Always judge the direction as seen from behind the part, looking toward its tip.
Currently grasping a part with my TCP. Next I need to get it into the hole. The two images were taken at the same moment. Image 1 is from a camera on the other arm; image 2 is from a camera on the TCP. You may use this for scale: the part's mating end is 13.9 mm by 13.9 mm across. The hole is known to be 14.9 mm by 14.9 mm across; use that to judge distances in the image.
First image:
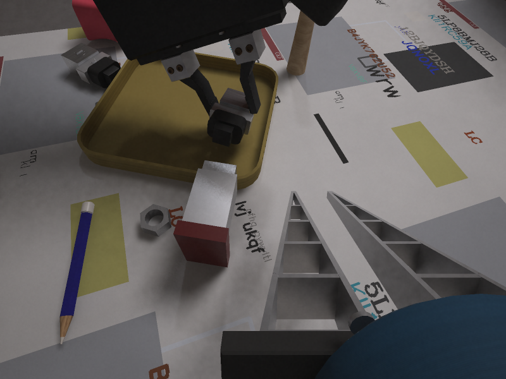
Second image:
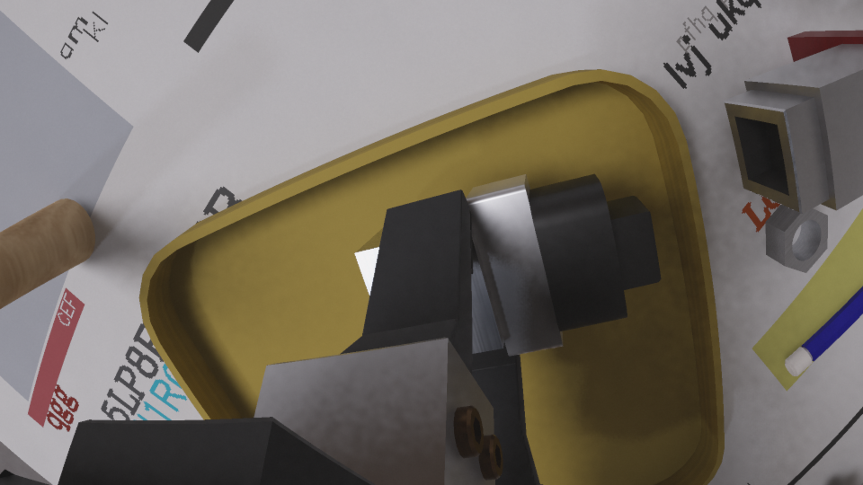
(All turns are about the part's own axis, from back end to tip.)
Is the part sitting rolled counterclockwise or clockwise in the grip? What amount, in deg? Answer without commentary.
counterclockwise, 30°
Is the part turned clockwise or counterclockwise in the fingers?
counterclockwise
